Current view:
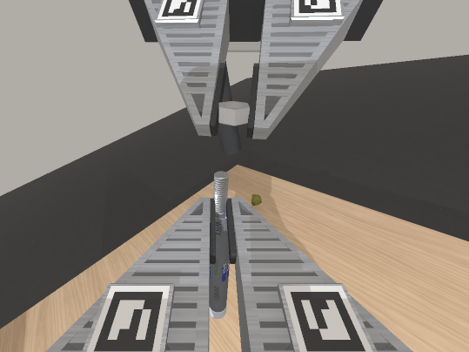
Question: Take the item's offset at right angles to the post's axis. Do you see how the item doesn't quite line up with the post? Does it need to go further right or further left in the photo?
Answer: It needs to go further left.
